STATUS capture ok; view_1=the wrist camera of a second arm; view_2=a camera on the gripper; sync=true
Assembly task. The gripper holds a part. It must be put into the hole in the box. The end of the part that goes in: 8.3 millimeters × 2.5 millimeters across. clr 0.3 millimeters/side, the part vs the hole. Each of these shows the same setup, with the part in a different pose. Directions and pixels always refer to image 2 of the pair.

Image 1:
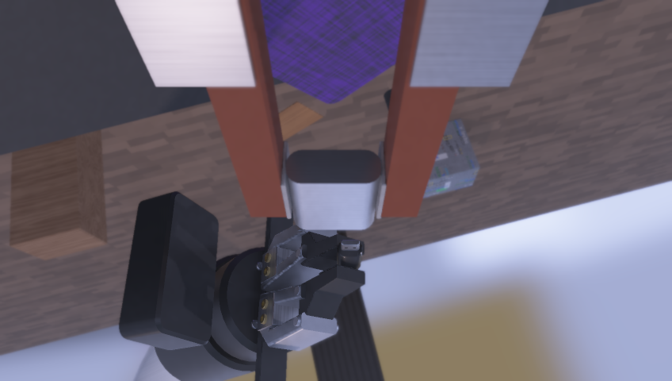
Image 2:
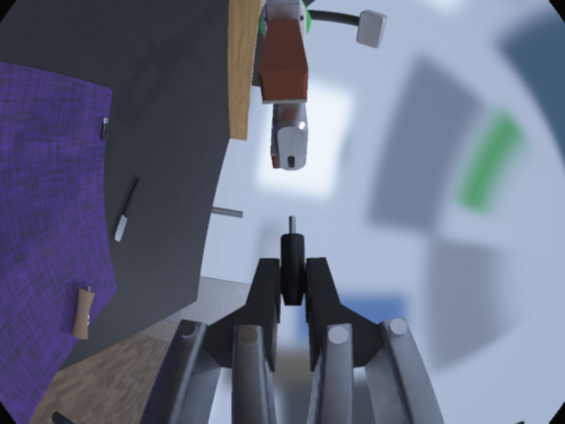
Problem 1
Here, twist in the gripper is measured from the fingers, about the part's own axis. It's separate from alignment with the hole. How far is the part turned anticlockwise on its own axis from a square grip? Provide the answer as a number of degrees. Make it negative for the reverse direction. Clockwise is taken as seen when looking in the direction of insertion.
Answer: 0
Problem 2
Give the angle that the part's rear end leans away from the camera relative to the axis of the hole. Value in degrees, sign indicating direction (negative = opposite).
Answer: 0
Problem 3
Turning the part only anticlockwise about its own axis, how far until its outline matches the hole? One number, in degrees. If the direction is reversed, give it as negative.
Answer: 0
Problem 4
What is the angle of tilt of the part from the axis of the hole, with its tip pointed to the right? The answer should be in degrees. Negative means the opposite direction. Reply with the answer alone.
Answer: 0
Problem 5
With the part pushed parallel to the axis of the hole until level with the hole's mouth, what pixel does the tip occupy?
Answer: (291,162)

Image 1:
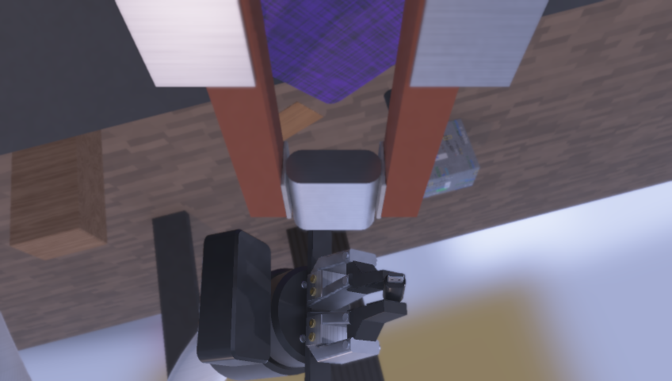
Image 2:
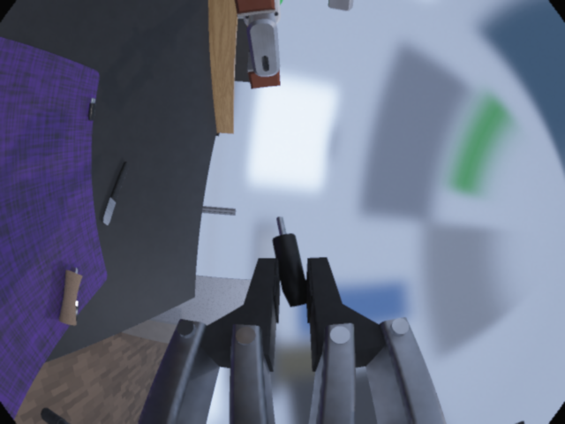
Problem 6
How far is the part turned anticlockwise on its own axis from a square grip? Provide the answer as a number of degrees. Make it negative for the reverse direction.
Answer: 3
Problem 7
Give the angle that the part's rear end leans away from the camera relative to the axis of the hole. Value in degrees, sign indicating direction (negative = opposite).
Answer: 1
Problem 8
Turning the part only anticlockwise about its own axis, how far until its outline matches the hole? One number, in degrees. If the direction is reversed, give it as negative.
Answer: -3
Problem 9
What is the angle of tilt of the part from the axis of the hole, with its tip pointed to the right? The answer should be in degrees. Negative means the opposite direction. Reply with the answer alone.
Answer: -7
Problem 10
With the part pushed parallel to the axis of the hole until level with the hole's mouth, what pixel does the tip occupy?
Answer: (270,101)

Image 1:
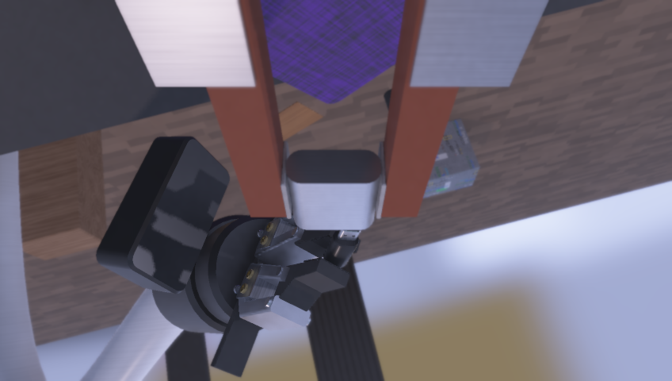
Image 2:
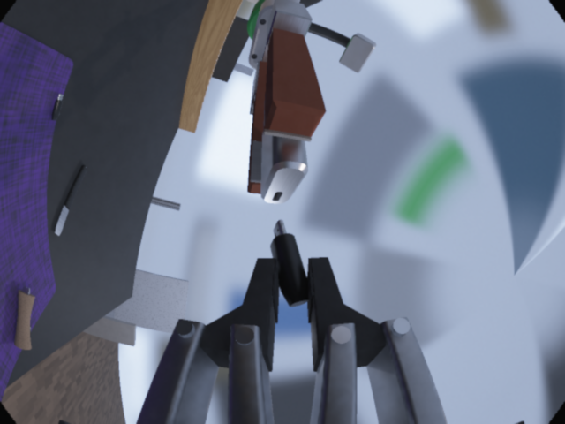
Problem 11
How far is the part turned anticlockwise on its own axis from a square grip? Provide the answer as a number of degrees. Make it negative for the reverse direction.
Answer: -20
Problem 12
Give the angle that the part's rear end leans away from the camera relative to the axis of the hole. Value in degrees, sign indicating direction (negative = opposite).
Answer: -13
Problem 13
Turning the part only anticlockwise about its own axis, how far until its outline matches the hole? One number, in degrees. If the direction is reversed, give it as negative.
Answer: 3
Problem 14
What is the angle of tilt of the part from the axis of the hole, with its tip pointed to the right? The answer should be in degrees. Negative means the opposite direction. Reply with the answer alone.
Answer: -11
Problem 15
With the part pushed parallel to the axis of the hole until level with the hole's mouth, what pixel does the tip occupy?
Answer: (277,196)

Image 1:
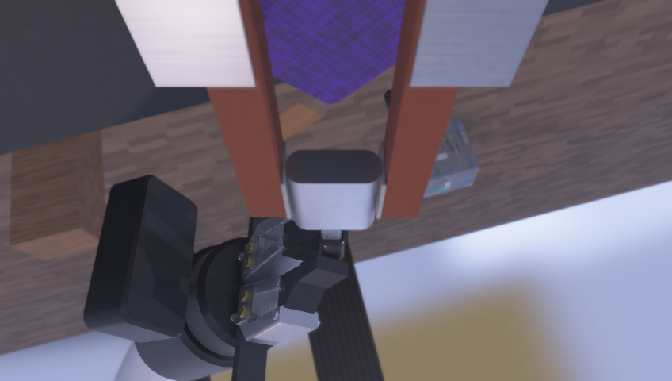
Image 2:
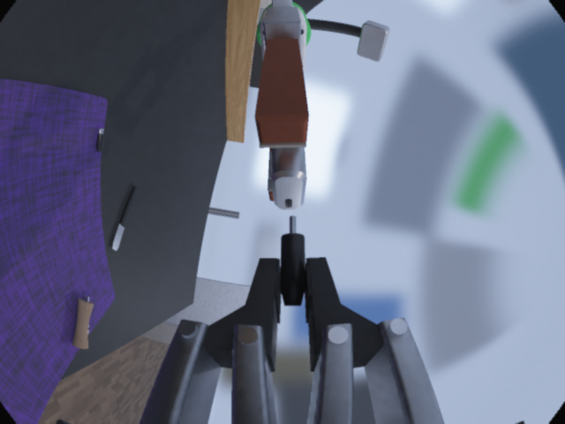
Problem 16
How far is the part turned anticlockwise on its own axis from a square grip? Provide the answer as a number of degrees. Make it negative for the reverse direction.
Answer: 0
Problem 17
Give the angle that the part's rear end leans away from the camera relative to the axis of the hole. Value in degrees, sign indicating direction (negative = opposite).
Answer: 0
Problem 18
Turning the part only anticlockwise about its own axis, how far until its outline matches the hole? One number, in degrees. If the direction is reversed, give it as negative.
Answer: -1
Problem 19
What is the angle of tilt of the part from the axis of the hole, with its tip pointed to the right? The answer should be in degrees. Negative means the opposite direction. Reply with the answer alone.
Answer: 0
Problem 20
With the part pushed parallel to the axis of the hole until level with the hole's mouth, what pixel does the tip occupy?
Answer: (292,194)
